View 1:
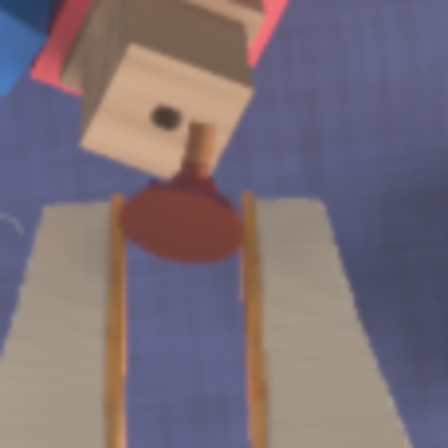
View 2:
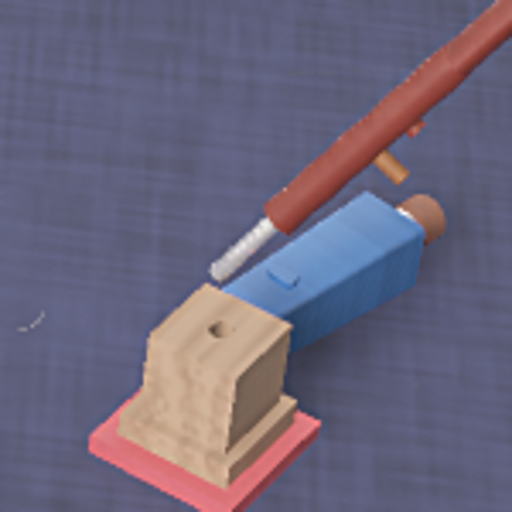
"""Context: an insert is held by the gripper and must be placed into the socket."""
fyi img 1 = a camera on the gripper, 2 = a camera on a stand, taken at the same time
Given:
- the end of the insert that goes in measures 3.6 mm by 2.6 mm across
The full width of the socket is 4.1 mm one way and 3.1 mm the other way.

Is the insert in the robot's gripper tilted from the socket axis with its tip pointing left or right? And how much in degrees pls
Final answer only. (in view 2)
34° left
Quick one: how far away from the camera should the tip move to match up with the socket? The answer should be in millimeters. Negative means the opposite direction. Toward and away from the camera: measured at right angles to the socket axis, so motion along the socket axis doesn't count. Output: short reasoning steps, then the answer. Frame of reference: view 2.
View 2: tip at [217, 273], socket at [221, 329]
View 1: tip at [192, 192], socket at [166, 118]
Let g be the gap along the axis, d the offset away from view 2's camera, and s the offset to the right in view 2
s ≈ -1.8 mm
In view 2 it looks 8.0 mm out along the axis: 0.78 g + 0.62 d = 8.0
In view 1 it looks 2.5 mm across the axis (right is positive): -1.0 d + 0.02 s = 2.5
Solving: g = 12.3 mm, d = -2.5 mm
=> 2.5
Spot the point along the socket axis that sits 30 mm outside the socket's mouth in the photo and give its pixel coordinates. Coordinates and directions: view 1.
[176, 282]
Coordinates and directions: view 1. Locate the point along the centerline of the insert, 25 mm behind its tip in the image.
[190, 199]
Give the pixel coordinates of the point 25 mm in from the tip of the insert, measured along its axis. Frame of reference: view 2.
[330, 172]
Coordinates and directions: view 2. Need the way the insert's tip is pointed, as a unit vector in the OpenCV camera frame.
[-0.59, 0.66, 0.47]
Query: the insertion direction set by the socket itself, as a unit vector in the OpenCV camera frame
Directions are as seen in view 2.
[-0.05, 0.87, 0.50]
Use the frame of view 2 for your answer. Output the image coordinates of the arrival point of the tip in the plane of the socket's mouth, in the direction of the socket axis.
[207, 338]
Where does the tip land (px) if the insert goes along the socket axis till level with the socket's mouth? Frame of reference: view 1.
[187, 129]
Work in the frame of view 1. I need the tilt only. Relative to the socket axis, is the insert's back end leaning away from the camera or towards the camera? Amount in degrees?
34° towards
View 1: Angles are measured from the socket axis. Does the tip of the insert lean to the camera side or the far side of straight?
It leans to the far side, by 34°.
